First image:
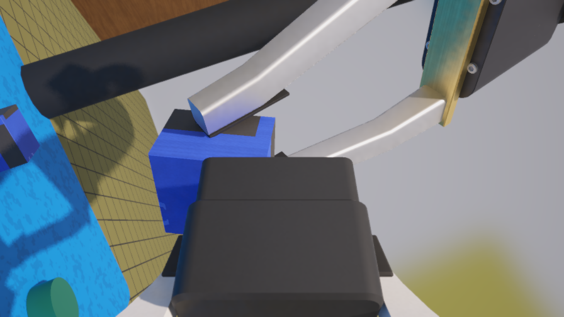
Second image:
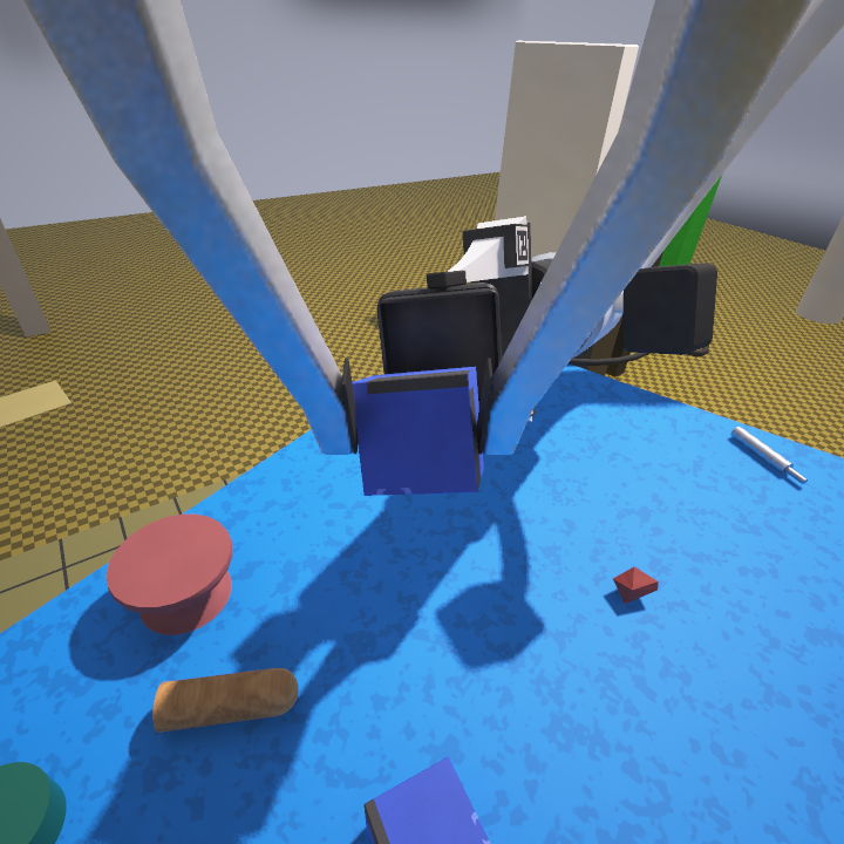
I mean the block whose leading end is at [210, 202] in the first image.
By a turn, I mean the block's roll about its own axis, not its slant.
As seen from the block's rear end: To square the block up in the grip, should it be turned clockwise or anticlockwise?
clockwise
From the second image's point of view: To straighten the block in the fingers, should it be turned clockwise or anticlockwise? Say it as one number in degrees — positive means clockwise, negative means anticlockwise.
+6
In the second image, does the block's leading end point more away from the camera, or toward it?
away
